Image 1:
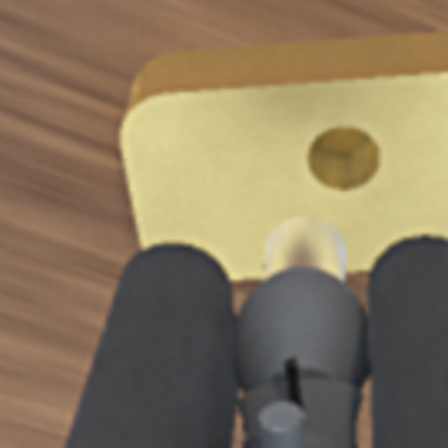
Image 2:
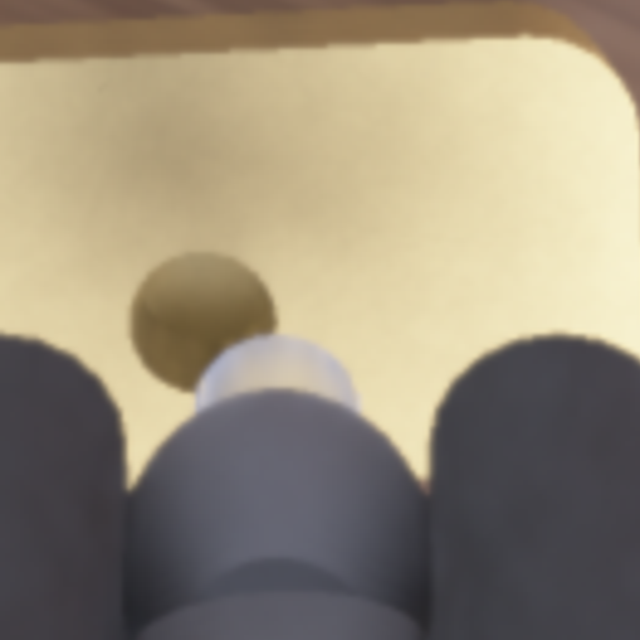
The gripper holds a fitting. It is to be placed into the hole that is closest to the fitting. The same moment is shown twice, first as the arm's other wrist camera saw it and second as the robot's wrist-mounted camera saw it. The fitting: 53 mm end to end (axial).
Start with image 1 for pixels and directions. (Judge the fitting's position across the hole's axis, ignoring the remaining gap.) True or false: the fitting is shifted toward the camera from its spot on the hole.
False

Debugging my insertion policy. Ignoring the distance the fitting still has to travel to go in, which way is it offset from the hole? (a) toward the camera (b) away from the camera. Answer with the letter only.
b

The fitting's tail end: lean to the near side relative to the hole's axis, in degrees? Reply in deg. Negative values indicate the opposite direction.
0

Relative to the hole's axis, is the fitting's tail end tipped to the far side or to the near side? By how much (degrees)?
0 deg

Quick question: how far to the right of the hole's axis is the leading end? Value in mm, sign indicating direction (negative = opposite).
-4.7

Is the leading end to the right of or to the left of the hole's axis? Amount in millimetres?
Left, 4.7 mm

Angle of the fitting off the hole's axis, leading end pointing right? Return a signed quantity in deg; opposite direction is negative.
0
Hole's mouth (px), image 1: (344, 158)
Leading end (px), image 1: (305, 248)
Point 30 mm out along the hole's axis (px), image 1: (345, 290)
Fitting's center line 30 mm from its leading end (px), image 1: (300, 410)
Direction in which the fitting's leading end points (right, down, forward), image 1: [-0.02, -0.58, 0.81]
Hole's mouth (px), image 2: (202, 323)
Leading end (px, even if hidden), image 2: (277, 412)
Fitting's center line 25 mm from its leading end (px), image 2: (277, 614)
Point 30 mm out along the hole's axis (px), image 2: (184, 513)
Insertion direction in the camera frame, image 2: [0.00, -0.13, 0.99]
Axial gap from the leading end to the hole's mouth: 19.2 mm
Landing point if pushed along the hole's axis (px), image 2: (277, 303)
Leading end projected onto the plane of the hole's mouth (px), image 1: (307, 168)

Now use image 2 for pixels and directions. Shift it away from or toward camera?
Away

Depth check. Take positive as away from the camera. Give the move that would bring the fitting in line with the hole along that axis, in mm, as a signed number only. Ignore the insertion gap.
+1.5

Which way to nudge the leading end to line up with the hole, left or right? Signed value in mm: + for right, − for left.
-4.7

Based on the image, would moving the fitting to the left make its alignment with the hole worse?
No
